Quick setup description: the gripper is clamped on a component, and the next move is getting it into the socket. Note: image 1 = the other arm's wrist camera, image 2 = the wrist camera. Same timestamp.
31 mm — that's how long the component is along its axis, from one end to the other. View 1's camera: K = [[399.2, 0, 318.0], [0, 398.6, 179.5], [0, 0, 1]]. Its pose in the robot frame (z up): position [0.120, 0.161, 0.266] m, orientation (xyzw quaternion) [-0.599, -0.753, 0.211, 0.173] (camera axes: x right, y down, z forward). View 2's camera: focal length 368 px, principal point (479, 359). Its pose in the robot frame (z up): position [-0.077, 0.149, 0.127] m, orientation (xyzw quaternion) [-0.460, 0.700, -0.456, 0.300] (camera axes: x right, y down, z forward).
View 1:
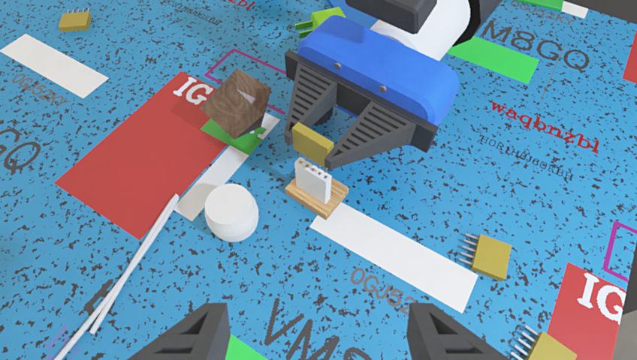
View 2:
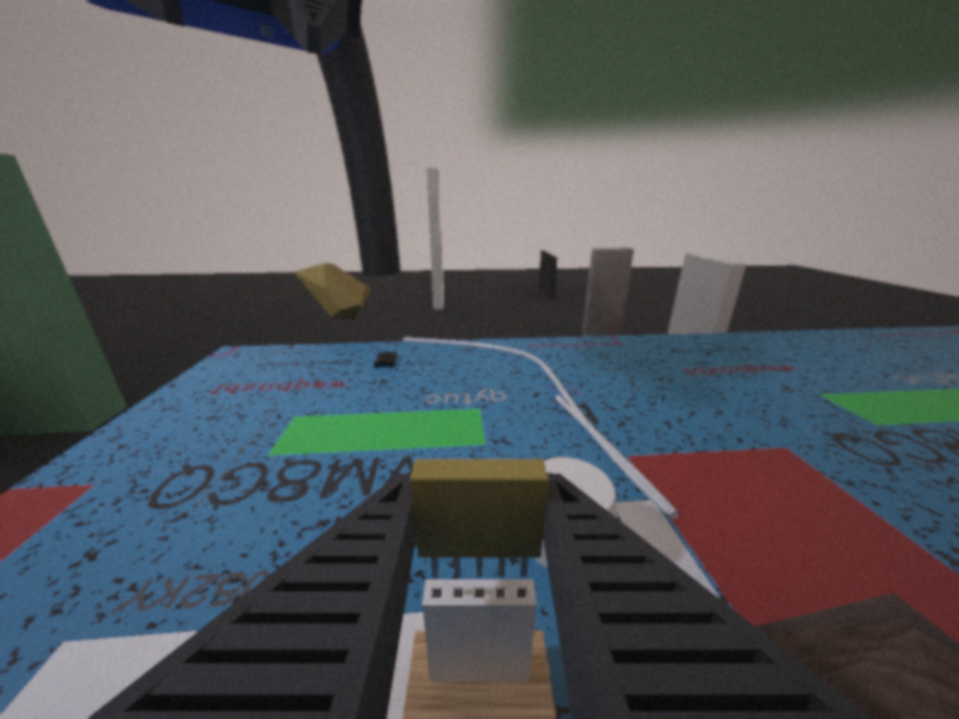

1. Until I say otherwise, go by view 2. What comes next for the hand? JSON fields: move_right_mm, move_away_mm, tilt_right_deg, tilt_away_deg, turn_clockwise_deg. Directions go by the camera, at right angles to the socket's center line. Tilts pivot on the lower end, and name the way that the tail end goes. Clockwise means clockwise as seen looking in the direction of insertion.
{"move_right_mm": 0.0, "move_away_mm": 0.0, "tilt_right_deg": 0, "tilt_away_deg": 0, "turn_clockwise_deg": 0}
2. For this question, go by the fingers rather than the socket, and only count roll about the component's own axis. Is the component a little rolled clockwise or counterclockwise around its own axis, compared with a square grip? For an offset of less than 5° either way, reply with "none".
none
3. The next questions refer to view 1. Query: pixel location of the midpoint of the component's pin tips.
(312, 163)
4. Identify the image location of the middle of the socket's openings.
(312, 169)
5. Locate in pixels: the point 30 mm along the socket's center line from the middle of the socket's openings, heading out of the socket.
(312, 142)
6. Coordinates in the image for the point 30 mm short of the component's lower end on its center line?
(312, 135)
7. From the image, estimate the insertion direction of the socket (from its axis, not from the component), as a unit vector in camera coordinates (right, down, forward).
[-0.01, 0.53, 0.85]
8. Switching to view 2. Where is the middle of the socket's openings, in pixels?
(479, 592)
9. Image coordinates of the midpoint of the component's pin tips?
(479, 574)
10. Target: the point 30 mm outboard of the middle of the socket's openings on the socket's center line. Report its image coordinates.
(479, 496)
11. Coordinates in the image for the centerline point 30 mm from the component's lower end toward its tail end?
(479, 471)
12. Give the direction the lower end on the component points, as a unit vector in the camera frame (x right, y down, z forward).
[0.00, 0.92, 0.40]
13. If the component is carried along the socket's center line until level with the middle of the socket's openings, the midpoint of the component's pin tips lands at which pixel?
(479, 592)
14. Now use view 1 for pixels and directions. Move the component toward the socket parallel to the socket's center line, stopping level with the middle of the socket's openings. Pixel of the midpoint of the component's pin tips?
(312, 169)
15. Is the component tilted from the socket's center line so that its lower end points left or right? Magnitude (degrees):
0.0°
